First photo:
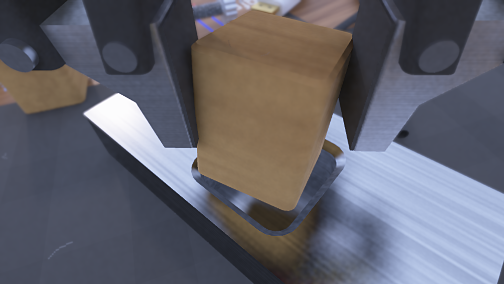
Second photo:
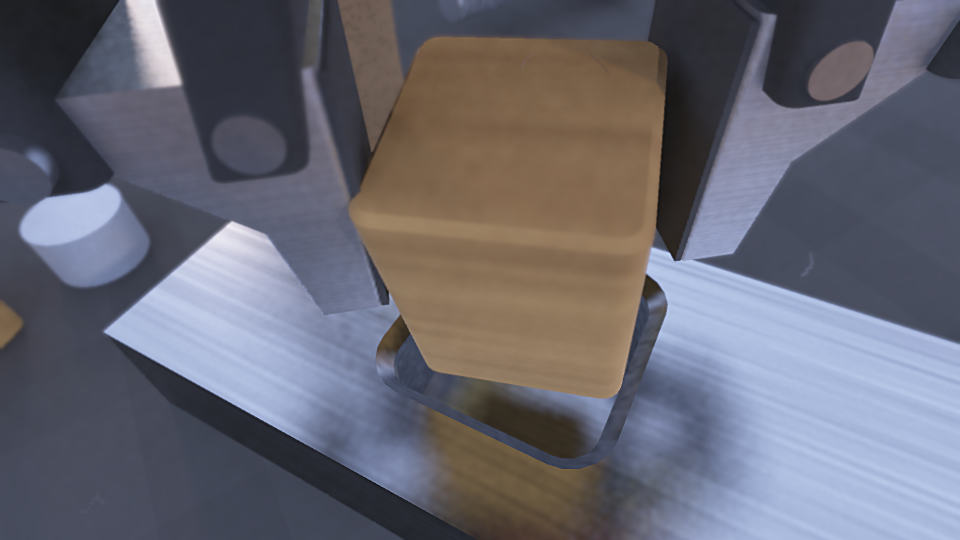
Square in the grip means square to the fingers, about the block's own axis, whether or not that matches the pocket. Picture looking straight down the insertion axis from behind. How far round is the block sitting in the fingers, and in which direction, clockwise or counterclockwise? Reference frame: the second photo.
22.3° clockwise
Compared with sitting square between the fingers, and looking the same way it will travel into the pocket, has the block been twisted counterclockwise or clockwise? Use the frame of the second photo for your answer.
clockwise
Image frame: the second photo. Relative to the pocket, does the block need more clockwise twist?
Yes.
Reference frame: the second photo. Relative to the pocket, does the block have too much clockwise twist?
No.
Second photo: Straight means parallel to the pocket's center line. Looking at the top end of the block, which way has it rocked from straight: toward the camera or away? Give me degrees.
Toward the camera, 9.0°
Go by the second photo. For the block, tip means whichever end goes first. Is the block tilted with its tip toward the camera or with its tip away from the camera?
It's tilted 9.0° with its tip away from the camera.
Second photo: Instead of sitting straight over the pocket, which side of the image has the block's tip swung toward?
Right
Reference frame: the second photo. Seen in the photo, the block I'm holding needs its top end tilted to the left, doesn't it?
No
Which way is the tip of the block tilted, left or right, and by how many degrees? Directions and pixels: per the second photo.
Right, 4.4 degrees
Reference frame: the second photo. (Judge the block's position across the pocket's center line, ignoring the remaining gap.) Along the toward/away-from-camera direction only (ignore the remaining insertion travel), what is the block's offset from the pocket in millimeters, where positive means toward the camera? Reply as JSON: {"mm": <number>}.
{"mm": -2.0}
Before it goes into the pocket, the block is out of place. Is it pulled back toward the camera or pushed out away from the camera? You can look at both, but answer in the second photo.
Pushed out
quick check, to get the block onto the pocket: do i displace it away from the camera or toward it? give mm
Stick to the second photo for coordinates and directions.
toward the camera, 2.0 mm
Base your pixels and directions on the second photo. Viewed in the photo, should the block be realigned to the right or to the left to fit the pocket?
Left
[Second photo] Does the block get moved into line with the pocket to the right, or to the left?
left
